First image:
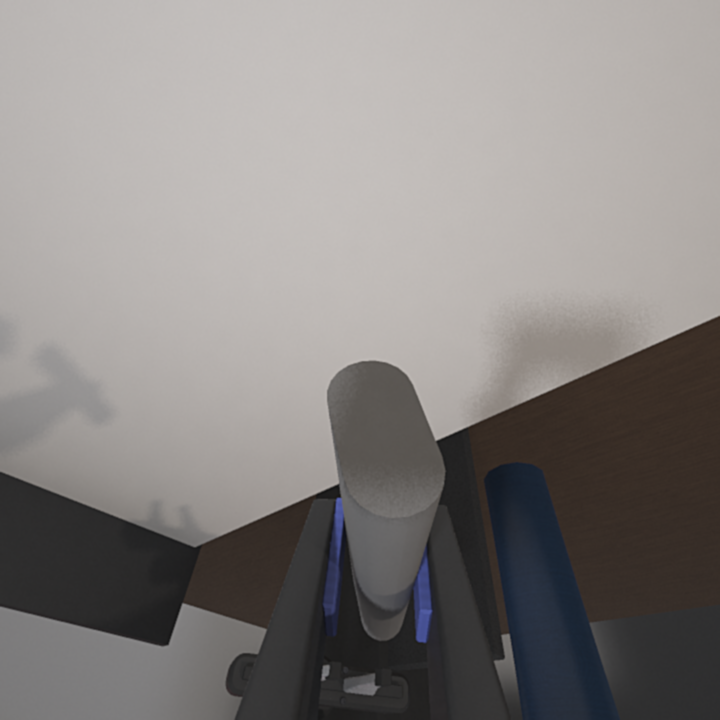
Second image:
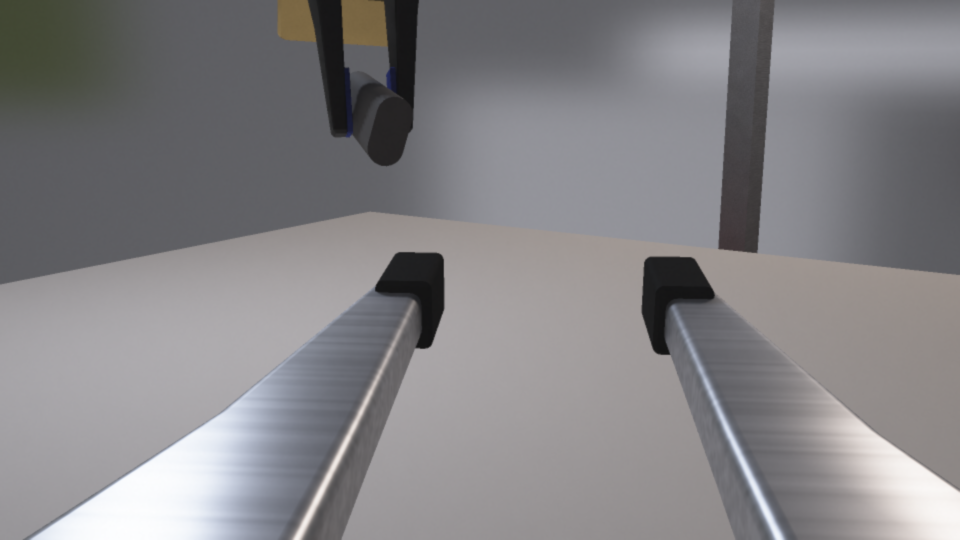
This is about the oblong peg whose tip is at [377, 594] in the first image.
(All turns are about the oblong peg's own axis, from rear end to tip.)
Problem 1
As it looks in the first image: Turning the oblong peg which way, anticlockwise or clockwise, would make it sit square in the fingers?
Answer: clockwise
